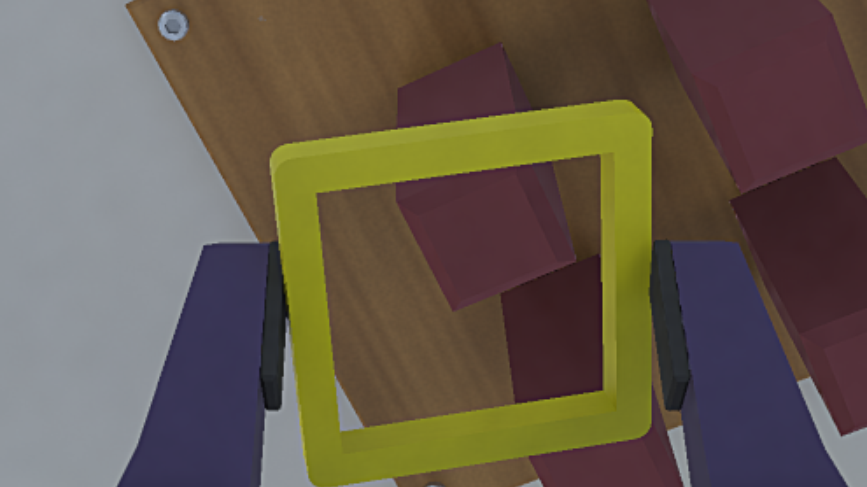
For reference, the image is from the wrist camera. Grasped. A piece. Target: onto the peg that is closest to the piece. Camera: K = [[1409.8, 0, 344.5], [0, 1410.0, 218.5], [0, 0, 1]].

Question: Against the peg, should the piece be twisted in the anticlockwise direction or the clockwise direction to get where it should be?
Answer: anticlockwise
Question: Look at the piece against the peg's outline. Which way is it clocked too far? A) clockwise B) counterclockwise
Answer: A
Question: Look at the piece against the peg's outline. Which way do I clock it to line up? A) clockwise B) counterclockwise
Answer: B
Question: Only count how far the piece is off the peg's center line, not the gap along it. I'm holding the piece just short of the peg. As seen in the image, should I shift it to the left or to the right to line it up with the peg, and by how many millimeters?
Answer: To the right, 3.2 mm
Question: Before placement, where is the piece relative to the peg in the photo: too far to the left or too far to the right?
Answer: It's too far to the left.
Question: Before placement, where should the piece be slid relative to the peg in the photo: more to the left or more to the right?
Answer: It should be slid more to the right.
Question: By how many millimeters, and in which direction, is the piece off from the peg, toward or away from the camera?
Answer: 9.3 mm toward the camera
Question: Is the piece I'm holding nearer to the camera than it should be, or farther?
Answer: It's nearer than it should be.
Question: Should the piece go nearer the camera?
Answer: No
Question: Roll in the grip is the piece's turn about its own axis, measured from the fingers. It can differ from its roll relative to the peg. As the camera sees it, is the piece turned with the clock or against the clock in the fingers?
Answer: against
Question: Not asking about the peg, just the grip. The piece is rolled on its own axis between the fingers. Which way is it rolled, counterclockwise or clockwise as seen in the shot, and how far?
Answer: Counterclockwise, 4°
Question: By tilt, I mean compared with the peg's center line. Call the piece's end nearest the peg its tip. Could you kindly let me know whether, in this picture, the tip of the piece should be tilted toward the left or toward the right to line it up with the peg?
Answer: The tip should be tilted toward the right.
